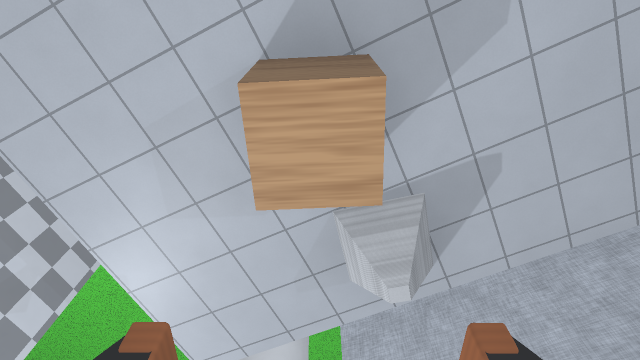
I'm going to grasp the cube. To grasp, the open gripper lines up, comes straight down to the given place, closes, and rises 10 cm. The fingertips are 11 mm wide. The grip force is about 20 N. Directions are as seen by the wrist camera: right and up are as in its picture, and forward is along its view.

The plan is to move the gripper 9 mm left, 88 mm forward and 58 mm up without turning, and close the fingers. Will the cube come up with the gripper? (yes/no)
no

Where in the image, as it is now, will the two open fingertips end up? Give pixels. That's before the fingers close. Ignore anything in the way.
[229, 134] and [371, 135]

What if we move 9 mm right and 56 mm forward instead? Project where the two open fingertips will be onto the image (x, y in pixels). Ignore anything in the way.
[256, 277] and [429, 278]

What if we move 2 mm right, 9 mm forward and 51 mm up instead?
[195, 126] and [454, 127]
